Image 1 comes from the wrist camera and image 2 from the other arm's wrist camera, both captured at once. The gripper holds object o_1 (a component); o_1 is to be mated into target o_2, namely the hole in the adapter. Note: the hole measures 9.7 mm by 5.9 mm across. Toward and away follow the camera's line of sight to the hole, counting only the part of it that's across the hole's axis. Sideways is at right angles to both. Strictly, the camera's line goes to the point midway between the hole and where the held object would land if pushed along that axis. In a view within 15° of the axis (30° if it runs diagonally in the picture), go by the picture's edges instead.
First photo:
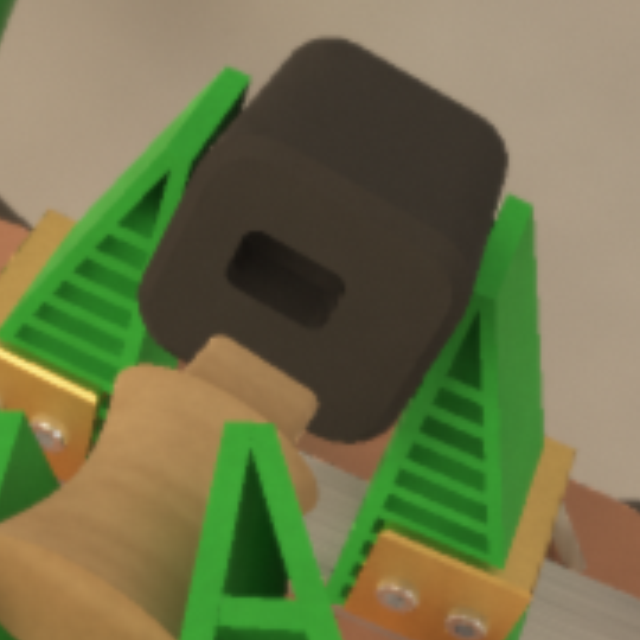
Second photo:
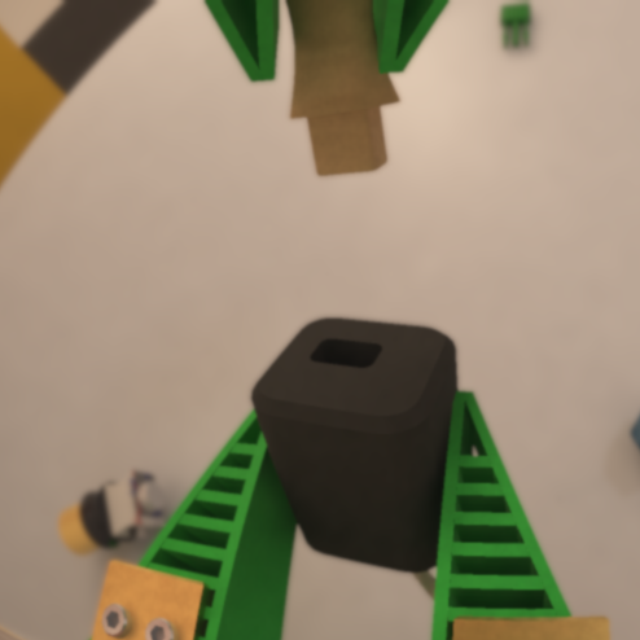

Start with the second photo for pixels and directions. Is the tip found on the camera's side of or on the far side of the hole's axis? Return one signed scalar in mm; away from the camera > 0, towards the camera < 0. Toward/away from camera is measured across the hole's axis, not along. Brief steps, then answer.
The second photo: tip at (352, 169), hole at (345, 352)
The first photo: tip at (255, 388), hole at (284, 280)
Let g be the gap along the axis, d the offset away from the second photo's camera, and s the offset to the right in the second photo
s ≈ 3.9 mm
In the second photo it looks 22.2 mm out along the axis: 0.84 g + 0.55 d - 0.02 s = 22.2
In the first photo it looks 7.3 mm out along the axis: 0.48 g - 0.78 d - 0.4 s = 7.3
Solving: g = 24.2 mm, d = 3.5 mm
Final answer: 3.5

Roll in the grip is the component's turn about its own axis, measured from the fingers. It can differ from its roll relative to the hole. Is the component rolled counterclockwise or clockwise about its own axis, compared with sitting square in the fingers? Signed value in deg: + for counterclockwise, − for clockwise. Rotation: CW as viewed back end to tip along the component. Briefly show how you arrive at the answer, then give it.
Across its tip, its midline runs from (324, 171) to (381, 166)
Square in the fingers, that would run from (321, 176) to (383, 162)
So it's rolled about 31° clockwise
Final answer: -31

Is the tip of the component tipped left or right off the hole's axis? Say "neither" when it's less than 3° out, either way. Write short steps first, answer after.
Tip at (352, 169)
20 mm back along its center line: (330, 10)
If it were straight, that would be at (345, 7)
The difference has a component of 14.8 px left
At about 8.56 px/mm, that's 14.8 / 8.56 = 1.7 mm
Its back end leans asin(1.7 / 20) = 5° that way, so its tip points right
Final answer: Right

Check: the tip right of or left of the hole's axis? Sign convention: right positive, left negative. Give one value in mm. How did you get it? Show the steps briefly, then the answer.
Tip at (352, 169), hole at (345, 352)
Gap along the axis ≈ 24.3 mm
Pushed straight in, it lands at (370, 335)
Its miss has a component of 27.1 px right
Scale that way ≈ 7.01 px/mm
Offset = 27.1 / 7.01 = 3.9 mm
Final answer: 3.9

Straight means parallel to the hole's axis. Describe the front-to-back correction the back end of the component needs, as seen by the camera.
Leaning toward the camera

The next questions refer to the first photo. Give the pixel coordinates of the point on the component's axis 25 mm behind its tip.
(102, 592)

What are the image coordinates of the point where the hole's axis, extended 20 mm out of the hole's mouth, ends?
(219, 397)

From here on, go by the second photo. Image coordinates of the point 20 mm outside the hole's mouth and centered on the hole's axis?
(325, 214)

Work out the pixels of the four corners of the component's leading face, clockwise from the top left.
(316, 177), (332, 167), (388, 161), (374, 171)

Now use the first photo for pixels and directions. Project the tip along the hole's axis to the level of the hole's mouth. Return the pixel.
(329, 245)
